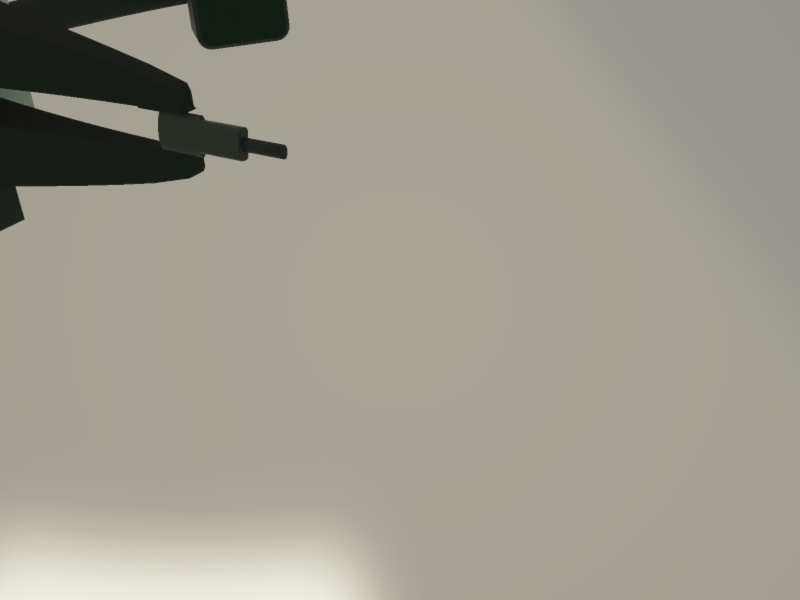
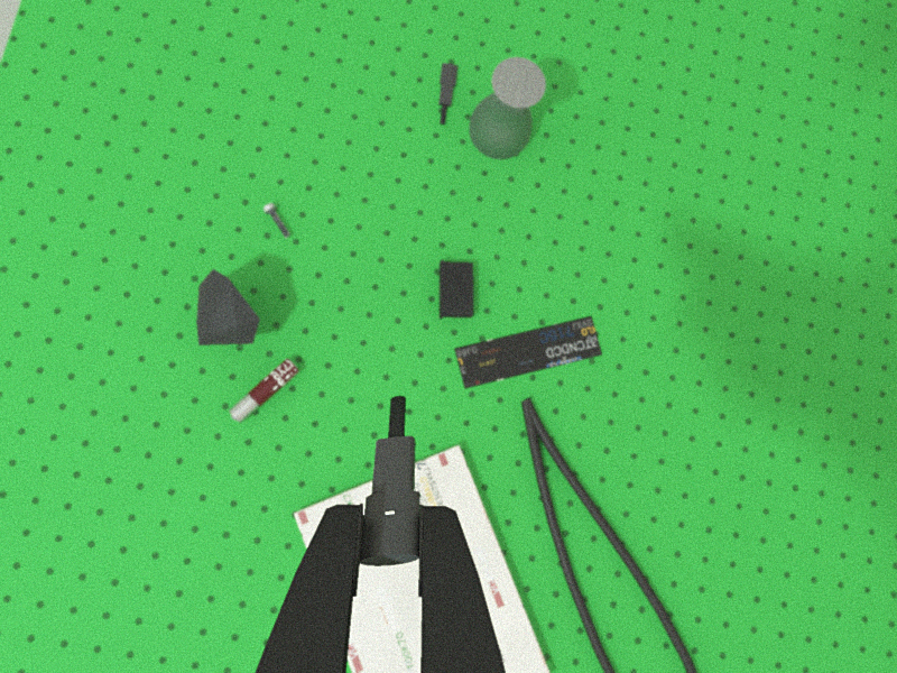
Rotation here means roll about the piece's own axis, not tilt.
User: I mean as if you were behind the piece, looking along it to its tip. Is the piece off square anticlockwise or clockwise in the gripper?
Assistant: anticlockwise
